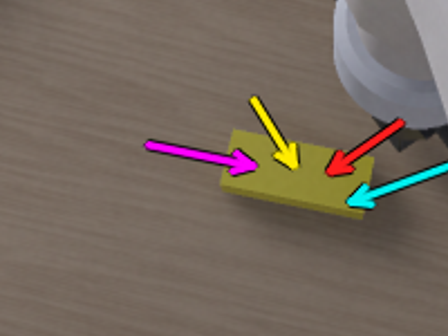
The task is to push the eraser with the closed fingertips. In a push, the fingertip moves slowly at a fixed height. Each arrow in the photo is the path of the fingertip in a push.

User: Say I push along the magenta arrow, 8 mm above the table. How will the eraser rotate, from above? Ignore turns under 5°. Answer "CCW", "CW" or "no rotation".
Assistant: no rotation
